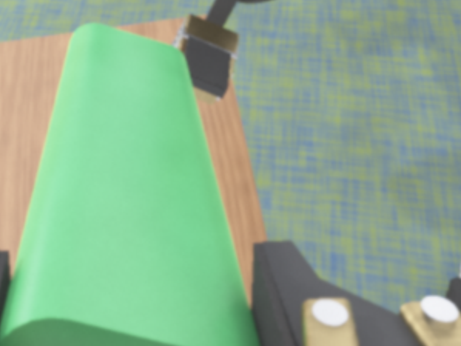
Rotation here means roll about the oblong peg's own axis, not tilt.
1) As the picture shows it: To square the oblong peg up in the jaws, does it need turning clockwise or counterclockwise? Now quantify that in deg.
18.6° counterclockwise
